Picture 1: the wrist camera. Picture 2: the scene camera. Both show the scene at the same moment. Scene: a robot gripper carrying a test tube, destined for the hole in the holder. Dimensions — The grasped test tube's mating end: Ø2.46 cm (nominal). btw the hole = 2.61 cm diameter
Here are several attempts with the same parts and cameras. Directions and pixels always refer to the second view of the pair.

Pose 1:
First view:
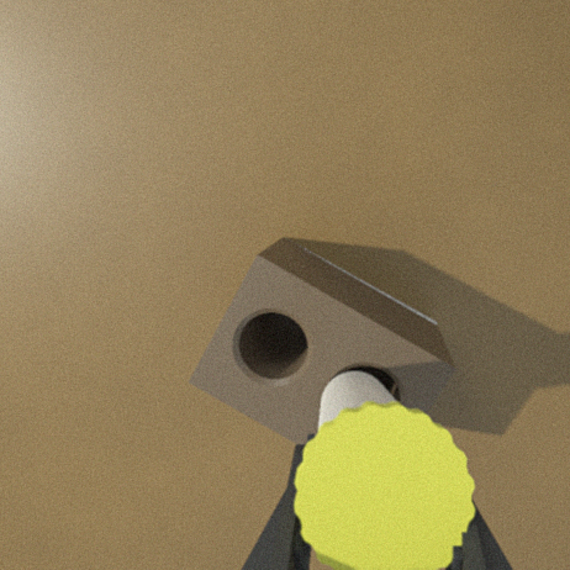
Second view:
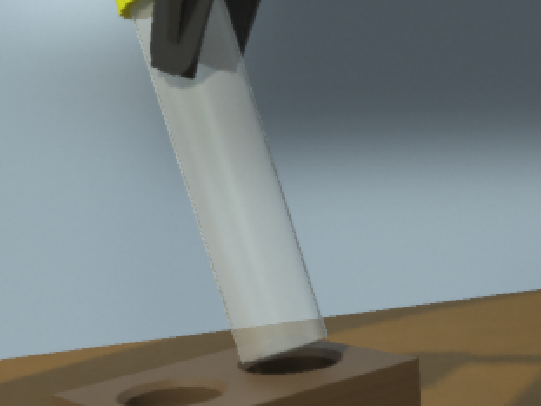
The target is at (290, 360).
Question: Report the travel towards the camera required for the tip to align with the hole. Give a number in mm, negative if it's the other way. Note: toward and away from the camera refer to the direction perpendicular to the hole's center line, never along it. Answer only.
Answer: -3.6
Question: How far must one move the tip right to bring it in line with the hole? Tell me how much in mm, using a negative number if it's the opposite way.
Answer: 1.2
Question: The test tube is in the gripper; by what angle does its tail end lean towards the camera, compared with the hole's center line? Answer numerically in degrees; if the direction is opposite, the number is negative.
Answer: -11
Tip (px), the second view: (285, 352)
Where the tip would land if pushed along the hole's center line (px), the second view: (286, 364)
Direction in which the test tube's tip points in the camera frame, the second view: [0.31, 0.94, 0.13]
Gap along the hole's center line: 3.3 mm

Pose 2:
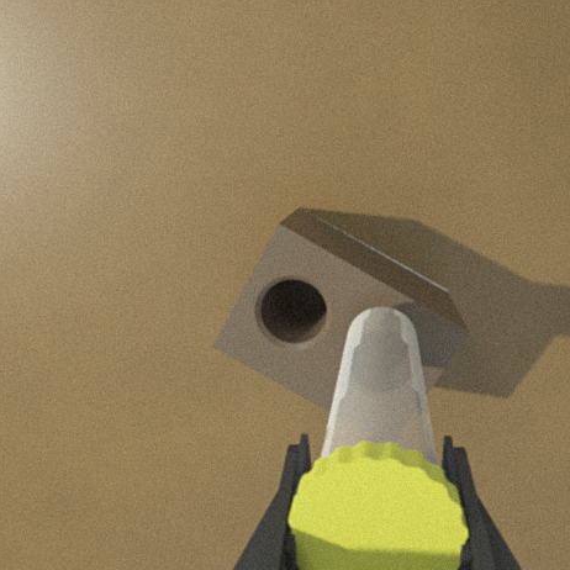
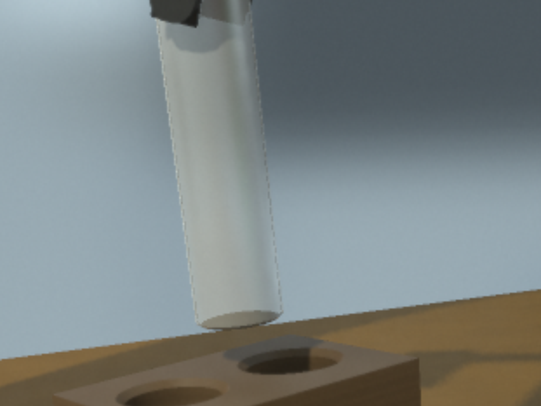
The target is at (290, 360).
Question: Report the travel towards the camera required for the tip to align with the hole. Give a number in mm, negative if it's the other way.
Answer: 5.4
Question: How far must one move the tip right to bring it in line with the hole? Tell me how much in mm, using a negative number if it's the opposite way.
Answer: 13.1
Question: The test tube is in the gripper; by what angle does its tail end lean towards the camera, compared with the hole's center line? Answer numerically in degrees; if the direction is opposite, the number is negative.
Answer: 1
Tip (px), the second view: (240, 320)
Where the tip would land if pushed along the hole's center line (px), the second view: (243, 360)
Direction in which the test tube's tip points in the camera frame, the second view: [0.12, 0.93, 0.34]
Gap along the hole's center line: 11.7 mm

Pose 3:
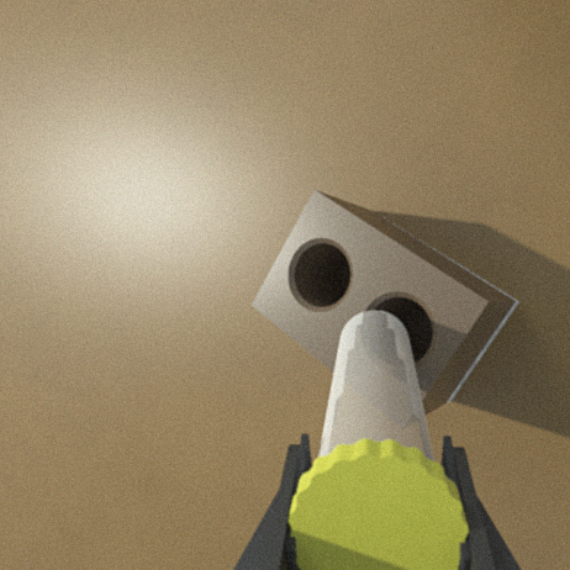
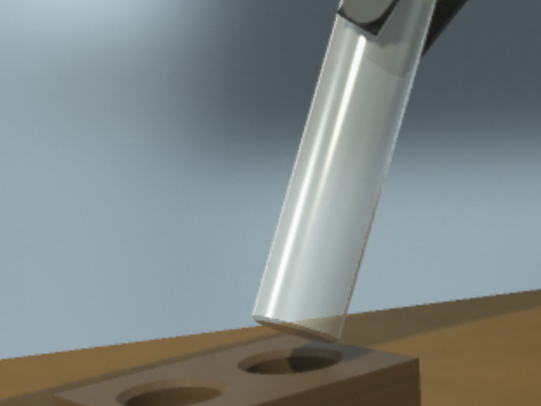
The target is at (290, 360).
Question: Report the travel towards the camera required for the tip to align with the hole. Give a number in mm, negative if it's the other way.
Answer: -6.0
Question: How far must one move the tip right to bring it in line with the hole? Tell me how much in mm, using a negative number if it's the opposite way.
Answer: -1.7
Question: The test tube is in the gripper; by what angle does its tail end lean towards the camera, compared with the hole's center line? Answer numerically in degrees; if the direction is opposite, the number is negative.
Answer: -18
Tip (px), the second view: (294, 332)
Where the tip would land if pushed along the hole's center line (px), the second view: (297, 365)
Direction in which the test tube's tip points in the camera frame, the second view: [-0.27, 0.96, 0.04]
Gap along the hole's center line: 9.3 mm

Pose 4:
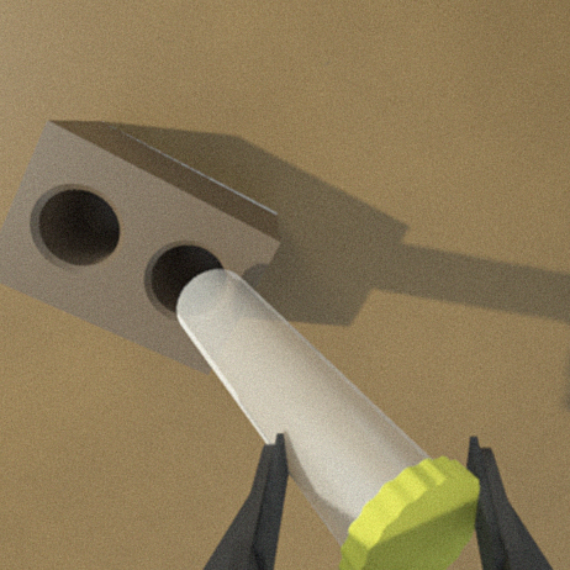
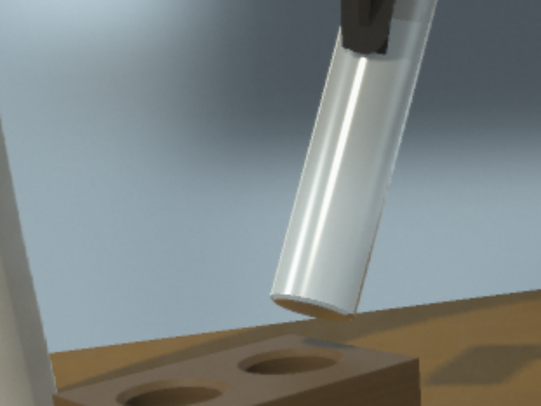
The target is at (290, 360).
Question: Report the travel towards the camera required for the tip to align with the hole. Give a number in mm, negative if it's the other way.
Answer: 7.1
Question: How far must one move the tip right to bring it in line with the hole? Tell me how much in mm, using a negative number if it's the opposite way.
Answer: -6.9
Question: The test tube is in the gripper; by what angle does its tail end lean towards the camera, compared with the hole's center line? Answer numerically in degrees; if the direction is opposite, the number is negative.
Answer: -21
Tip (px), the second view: (311, 310)
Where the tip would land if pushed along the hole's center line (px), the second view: (314, 352)
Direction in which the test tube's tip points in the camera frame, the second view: [-0.25, 0.97, -0.01]
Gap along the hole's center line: 12.1 mm

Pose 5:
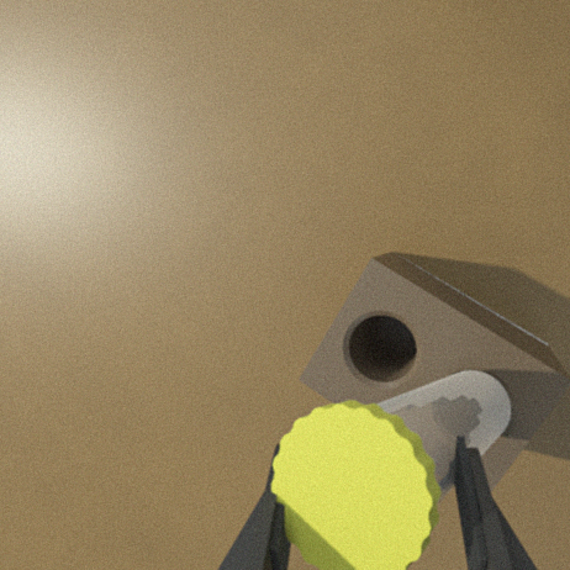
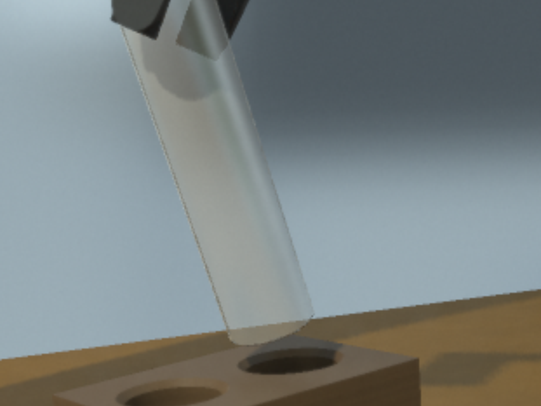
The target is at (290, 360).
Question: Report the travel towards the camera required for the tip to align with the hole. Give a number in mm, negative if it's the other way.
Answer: 1.6
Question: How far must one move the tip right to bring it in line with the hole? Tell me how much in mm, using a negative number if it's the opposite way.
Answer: 4.2
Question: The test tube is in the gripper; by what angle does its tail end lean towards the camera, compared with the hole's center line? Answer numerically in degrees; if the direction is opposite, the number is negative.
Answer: 9
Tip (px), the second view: (272, 327)
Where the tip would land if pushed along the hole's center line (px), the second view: (275, 360)
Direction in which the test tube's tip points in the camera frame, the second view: [0.31, 0.84, 0.44]
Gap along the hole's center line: 9.4 mm
